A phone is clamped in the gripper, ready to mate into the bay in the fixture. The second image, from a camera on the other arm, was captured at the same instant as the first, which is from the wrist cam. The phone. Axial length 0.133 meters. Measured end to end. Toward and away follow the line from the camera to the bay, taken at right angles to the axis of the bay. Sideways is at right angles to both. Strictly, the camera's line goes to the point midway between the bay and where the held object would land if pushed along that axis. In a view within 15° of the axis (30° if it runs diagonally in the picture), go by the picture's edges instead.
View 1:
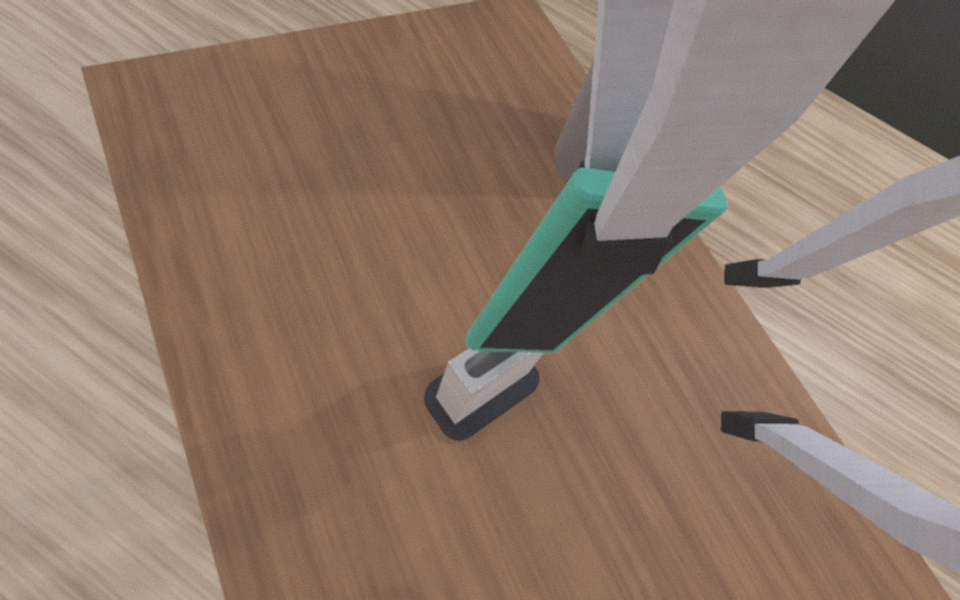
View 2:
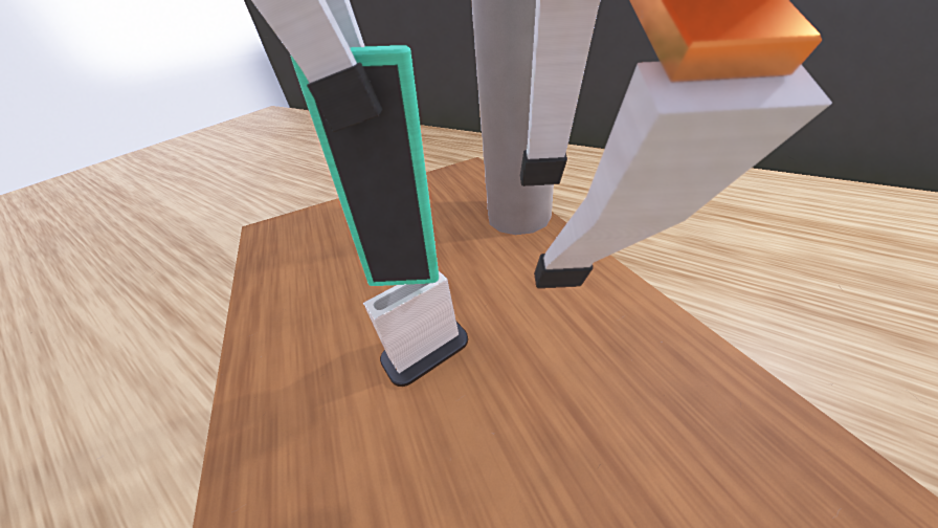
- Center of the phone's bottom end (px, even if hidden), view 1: (512, 342)
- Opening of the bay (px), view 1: (505, 347)
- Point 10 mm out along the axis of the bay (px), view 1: (509, 340)
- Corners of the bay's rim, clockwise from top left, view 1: (460, 363), (534, 316), (547, 332), (473, 381)
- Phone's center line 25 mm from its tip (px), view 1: (529, 324)
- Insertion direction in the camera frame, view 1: [-0.17, 0.43, 0.89]
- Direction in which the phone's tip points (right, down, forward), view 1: [-0.24, 0.39, 0.89]
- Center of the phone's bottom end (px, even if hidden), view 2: (404, 280)
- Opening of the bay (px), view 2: (405, 290)
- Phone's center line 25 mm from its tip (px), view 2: (397, 252)
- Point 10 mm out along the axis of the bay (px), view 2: (402, 280)
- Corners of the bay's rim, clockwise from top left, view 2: (371, 303), (431, 270), (439, 278), (377, 312)
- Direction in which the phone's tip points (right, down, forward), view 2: [0.03, 0.73, 0.68]
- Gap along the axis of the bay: 11.1 mm
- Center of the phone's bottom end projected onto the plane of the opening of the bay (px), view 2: (407, 291)
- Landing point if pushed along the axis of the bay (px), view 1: (507, 350)

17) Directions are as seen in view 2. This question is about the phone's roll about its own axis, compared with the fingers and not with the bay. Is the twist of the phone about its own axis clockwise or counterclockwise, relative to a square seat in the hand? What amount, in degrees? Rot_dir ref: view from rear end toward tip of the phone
1.4 degrees counterclockwise

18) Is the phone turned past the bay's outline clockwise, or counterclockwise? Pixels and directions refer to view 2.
clockwise

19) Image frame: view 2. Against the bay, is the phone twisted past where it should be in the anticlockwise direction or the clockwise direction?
clockwise

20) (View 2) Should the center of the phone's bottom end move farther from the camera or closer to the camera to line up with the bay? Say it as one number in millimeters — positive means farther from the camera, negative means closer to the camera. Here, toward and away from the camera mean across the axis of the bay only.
1.8

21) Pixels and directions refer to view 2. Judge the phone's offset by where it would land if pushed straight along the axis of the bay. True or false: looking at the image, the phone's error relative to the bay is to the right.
True

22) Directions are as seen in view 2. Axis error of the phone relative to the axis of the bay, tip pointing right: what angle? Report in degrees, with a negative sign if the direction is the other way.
-3.5

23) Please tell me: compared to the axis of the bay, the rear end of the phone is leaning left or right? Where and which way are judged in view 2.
Right

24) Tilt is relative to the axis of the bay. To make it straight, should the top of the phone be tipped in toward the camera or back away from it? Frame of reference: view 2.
It should be tipped 3.6 degrees back away from the camera.

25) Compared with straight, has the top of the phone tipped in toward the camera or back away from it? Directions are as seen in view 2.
It has tipped 3.6 degrees in toward the camera.
